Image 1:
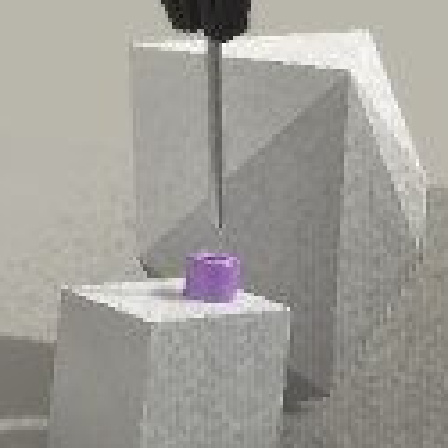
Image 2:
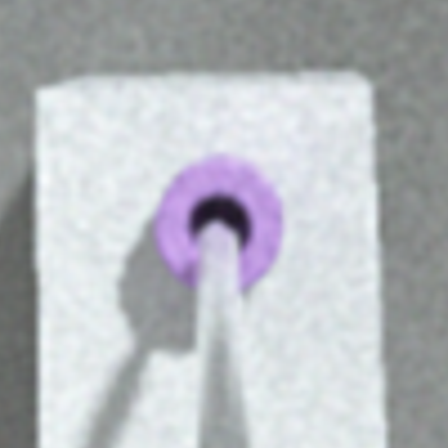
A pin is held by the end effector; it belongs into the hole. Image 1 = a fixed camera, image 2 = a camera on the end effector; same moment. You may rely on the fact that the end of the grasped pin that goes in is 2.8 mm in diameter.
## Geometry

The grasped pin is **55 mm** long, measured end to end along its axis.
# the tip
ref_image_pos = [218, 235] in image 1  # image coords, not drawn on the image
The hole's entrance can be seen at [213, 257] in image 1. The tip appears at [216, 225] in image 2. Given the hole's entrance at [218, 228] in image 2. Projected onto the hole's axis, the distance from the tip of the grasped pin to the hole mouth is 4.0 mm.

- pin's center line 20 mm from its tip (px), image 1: [215, 130]
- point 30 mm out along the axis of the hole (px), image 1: [230, 92]
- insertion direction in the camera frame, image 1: [-0.08, 0.97, 0.25]
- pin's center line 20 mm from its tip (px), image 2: [220, 341]
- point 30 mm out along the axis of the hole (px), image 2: [194, 300]
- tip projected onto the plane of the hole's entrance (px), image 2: [218, 218]
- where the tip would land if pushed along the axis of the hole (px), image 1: [216, 257]
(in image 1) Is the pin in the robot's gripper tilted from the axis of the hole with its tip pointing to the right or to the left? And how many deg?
7 degrees right
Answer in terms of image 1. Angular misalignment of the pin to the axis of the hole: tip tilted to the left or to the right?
right
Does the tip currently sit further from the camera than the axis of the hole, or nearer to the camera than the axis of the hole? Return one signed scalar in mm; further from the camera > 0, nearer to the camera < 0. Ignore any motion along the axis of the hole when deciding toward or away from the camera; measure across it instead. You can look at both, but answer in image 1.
0.5
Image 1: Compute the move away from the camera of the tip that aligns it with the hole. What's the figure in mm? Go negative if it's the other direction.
-0.5
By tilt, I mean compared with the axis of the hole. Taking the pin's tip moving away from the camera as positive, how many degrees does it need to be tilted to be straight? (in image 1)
-10°
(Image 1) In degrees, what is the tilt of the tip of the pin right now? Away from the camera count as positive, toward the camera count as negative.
+10°
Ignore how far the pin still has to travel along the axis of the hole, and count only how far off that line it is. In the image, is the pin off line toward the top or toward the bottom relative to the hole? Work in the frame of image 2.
Toward the top
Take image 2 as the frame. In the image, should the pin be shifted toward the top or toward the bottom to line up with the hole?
Toward the bottom
